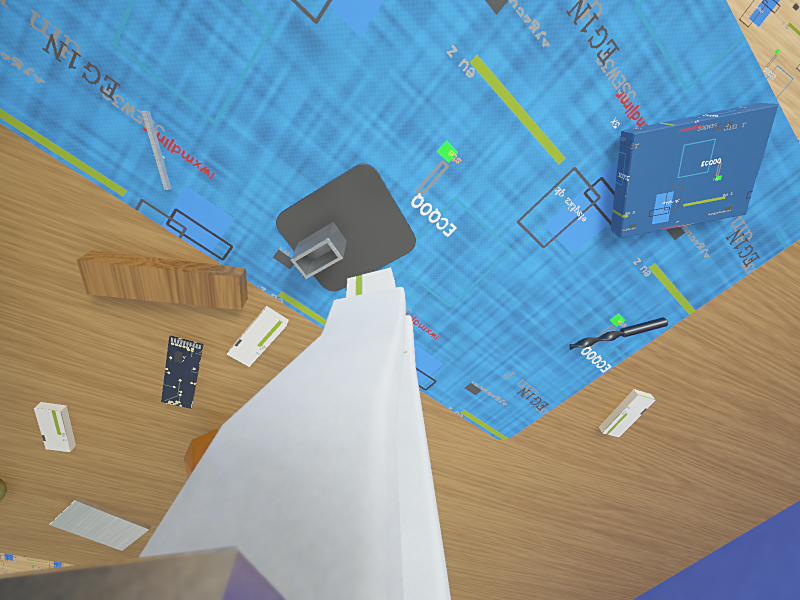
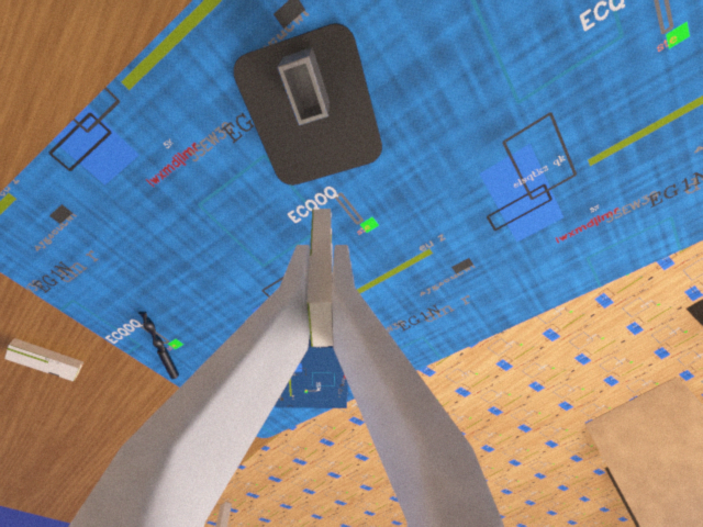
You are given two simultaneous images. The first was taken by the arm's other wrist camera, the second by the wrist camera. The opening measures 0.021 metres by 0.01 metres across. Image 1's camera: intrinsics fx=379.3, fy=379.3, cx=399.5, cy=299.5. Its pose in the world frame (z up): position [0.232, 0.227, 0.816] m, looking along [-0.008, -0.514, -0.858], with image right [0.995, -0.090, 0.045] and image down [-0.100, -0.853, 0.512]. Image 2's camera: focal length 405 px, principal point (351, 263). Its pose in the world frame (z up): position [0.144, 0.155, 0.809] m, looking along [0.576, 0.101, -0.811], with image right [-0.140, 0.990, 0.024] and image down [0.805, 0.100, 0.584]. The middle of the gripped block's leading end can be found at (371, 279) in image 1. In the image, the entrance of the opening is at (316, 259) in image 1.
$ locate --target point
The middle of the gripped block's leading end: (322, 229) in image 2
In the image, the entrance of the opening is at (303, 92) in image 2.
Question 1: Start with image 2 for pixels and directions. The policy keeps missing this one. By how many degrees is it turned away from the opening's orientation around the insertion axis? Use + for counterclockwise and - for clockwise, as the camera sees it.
-17°
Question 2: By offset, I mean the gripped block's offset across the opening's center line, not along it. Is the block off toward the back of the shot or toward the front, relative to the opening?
Toward the back
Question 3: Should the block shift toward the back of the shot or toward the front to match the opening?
Toward the front
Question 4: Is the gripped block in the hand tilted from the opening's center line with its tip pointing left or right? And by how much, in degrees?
2° left
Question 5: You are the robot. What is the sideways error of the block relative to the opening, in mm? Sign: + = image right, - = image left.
+15.0 mm
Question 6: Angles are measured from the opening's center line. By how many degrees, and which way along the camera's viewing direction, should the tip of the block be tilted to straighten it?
3° away from the camera
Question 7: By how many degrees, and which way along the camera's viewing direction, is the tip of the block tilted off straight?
3° toward the camera
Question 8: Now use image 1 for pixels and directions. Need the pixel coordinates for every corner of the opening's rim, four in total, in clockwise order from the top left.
(295, 261), (327, 242), (338, 257), (306, 275)
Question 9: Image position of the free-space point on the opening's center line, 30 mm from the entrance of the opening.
(307, 286)
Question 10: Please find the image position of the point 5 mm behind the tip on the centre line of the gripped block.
(371, 285)
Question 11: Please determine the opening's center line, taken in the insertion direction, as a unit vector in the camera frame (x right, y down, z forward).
[-0.04, -0.51, 0.86]
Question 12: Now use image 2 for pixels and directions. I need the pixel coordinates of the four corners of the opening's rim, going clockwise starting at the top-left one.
(283, 70), (306, 63), (322, 113), (301, 120)
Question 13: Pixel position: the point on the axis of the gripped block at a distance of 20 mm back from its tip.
(322, 263)
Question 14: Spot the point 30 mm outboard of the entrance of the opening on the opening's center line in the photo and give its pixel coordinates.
(297, 112)
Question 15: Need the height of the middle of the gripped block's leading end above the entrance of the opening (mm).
55.5
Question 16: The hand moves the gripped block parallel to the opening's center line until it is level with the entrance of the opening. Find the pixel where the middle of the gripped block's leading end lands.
(326, 168)
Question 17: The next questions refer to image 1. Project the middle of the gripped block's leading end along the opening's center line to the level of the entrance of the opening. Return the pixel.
(373, 230)
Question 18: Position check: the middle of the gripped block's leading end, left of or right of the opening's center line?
Right
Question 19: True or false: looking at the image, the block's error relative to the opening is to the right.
True
